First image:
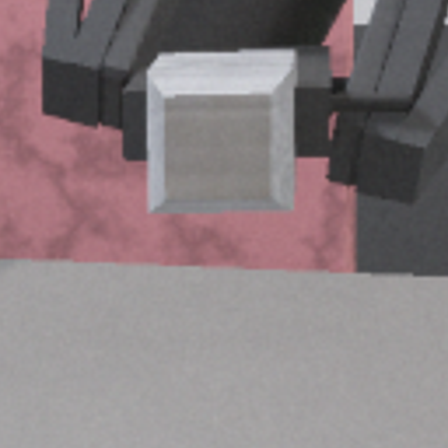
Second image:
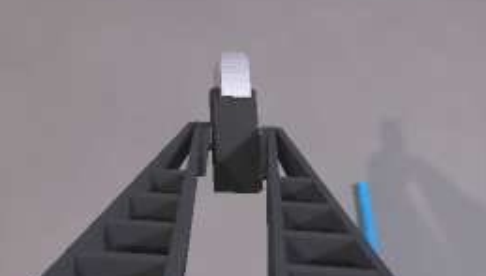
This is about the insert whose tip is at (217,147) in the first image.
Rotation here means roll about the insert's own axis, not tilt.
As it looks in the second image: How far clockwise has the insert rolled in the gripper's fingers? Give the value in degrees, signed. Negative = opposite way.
+14.2
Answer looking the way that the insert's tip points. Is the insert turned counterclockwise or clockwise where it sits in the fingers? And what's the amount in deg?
clockwise, 14.2°
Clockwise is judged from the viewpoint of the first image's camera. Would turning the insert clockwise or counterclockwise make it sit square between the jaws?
clockwise
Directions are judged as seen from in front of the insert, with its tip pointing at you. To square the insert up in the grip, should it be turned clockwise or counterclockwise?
clockwise
